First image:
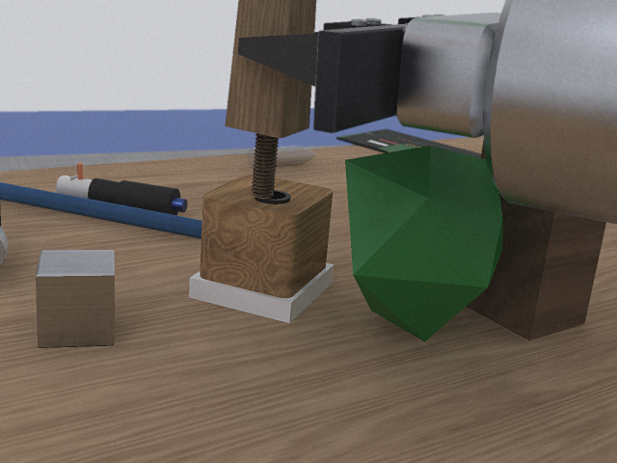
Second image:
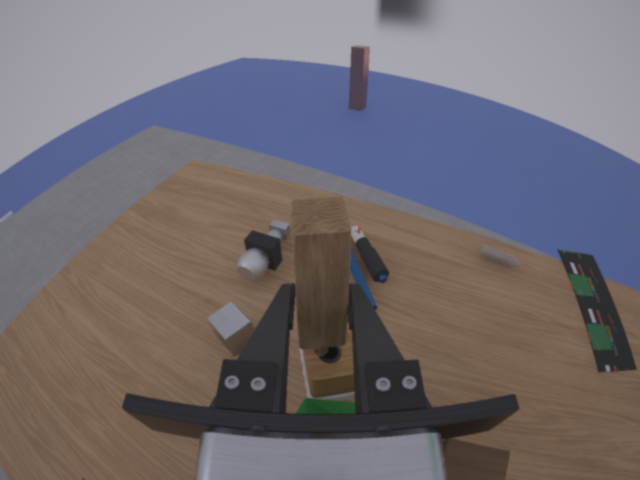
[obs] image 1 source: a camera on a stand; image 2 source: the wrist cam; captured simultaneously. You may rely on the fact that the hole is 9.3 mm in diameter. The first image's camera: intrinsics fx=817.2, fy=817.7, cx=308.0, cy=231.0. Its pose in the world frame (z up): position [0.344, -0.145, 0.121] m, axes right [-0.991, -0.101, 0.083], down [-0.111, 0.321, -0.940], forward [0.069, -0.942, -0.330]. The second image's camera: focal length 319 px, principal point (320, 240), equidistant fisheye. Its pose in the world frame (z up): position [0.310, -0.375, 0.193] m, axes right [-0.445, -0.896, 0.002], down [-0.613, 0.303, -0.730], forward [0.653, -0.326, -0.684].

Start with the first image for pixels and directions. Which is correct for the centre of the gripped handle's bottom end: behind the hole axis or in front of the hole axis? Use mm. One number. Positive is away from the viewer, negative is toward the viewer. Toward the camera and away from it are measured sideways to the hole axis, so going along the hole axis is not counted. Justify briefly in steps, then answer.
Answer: The first image: bottom at (262, 195), hole at (272, 194)
The second image: bottom at (320, 349), hole at (329, 351)
Let g be the gap along the axis, d the offset away from the first image's camera, and s the offset to the right in the first image
s ≈ -3.5 mm
In the first image it looks -0.5 mm out along the axis: 0.96 g + 0.29 d = -0.5
In the second image it looks -4.8 mm across the axis (right is positive): 0.79 d + 0.61 s = -4.8
Solving: g = 0.5 mm, d = -3.4 mm
Answer: -3.4

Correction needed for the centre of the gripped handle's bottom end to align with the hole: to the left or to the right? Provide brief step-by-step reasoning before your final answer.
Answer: Bottom at (262, 195), hole at (272, 194)
Gap along the axis ≈ 0.5 mm
Pushed straight in, it lands at (262, 197)
Its miss has a component of 10.2 px to the left
Scale that way ≈ 2.91 px/mm
Offset = 10.2 / 2.91 = 3.5 mm
Answer: right

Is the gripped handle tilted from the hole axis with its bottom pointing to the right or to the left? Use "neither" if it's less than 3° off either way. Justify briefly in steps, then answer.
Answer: Bottom at (262, 195)
50 mm back along its center line: (274, 47)
If it were straight, that would be at (272, 47)
The difference has a component of 2.1 px to the right
At about 3.12 px/mm, that's 2.1 / 3.12 = 0.7 mm
Its top leans asin(0.7 / 50) = 1° that way, so its bottom points to the left
Answer: neither
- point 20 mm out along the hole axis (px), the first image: (276, 138)
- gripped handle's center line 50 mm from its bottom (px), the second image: (320, 295)
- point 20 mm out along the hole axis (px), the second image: (330, 333)
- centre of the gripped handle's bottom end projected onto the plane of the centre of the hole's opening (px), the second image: (320, 350)
